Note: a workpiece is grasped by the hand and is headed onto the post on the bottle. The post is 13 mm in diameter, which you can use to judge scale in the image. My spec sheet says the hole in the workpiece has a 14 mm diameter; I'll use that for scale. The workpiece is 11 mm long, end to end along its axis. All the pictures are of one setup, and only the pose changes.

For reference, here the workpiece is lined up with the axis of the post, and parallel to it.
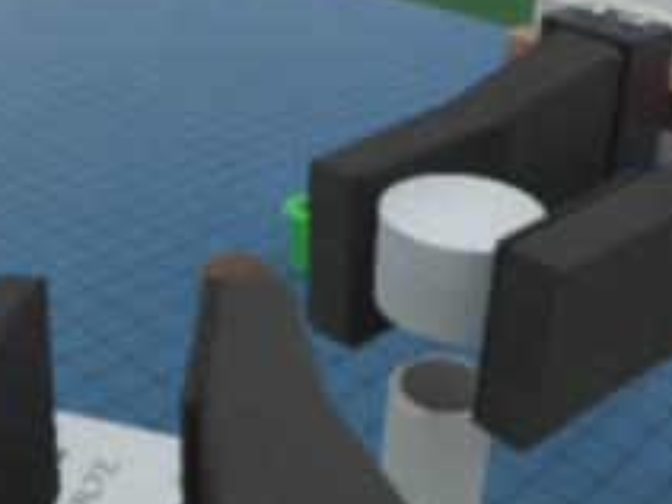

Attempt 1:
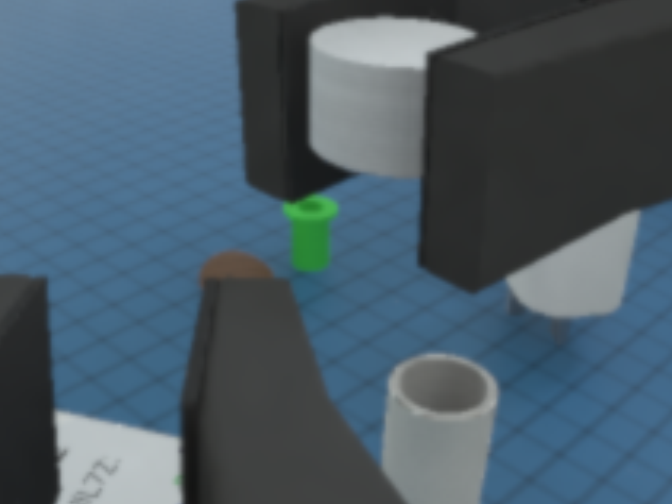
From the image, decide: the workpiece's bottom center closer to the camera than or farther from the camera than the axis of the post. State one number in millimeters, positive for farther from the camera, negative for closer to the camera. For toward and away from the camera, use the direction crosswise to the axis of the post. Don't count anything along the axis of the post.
0.5

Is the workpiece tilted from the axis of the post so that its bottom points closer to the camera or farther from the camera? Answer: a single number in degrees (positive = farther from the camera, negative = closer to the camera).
-1
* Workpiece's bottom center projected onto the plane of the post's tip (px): (381, 375)

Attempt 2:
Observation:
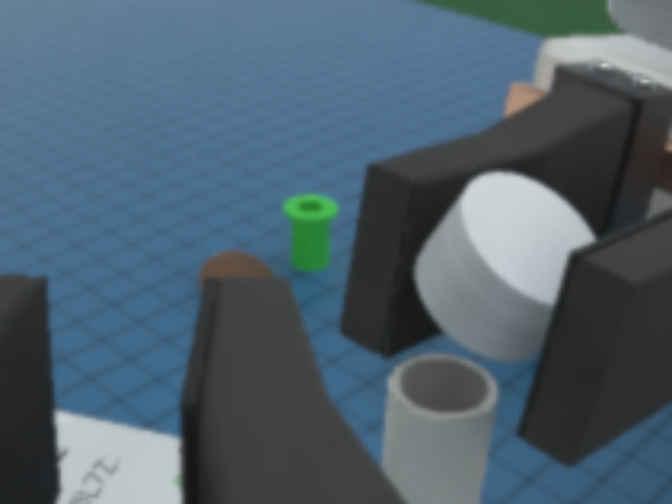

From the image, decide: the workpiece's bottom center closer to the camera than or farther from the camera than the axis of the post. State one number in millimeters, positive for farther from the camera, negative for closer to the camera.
2.7

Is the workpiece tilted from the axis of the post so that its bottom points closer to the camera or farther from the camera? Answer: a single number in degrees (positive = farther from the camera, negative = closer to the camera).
16
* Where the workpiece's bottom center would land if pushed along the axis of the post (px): (473, 375)
